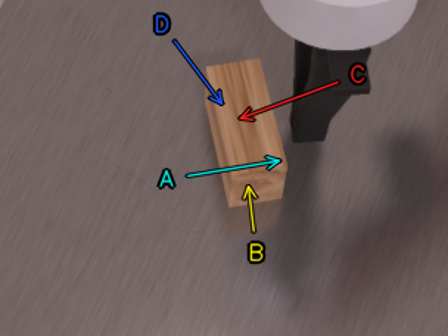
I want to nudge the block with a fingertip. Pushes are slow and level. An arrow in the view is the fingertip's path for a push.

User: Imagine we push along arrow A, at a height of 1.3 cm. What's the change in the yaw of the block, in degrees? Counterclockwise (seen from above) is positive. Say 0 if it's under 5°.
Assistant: 55
